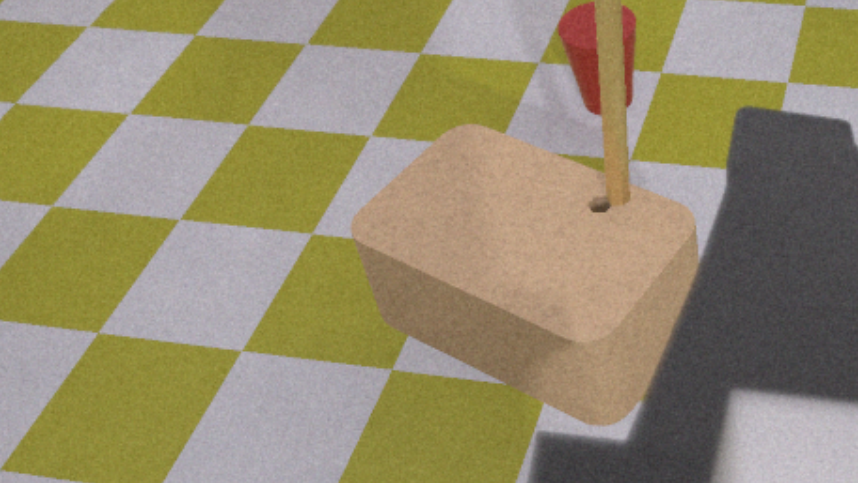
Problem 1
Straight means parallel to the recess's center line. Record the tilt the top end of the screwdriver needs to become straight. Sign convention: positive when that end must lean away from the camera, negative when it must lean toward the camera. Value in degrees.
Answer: -6°
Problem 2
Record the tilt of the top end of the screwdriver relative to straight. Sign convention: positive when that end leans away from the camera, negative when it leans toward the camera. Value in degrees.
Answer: 6°
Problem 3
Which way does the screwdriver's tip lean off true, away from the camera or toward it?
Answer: Toward
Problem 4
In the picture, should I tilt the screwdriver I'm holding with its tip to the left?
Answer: No
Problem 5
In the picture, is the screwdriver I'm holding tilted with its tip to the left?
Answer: Yes
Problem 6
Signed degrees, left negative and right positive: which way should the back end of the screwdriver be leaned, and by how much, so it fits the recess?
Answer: -4°
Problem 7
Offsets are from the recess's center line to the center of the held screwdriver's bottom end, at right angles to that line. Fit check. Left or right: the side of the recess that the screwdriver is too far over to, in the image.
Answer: Right
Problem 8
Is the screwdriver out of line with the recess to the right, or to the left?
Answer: right
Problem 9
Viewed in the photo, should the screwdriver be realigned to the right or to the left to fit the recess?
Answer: Left
